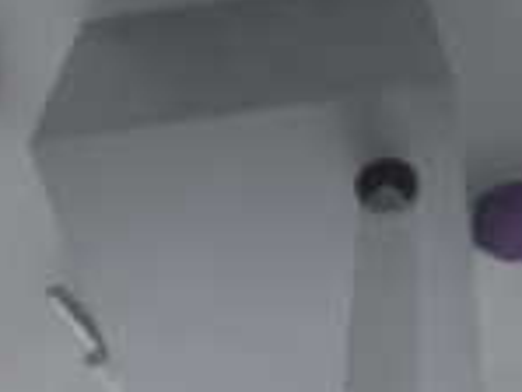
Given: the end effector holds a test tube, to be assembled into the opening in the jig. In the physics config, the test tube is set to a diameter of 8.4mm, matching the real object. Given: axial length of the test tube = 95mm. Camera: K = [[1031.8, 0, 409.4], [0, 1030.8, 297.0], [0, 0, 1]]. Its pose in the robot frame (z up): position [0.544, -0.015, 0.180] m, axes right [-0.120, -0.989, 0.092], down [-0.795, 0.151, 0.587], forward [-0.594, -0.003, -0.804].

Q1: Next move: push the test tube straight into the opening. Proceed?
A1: No. Tilt the test tube's rear end 5° right, pivoting on its tip. Move the test tube 0.7 mm closer to the camera. Then push it straight in.

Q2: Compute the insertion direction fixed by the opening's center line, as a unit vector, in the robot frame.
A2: [0.00, 0.00, -1.00]

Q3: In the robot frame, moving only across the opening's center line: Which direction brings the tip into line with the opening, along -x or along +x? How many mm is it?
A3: +x, 0.7 mm

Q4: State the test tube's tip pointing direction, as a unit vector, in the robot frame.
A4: [-0.01, -0.09, -1.00]

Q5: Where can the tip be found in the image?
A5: (387, 192)

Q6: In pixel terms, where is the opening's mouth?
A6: (387, 186)

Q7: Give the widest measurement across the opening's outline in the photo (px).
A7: 60 px

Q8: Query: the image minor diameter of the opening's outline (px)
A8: 52 px

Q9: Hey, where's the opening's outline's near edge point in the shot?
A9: (383, 160)

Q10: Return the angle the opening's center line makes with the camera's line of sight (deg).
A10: 30°

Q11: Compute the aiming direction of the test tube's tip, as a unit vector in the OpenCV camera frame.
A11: [0.00, -0.59, 0.81]

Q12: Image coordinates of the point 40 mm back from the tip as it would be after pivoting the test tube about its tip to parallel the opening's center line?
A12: (413, 363)

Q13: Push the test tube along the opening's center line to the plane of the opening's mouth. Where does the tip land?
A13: (387, 191)

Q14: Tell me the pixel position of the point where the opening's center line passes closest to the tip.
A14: (387, 187)
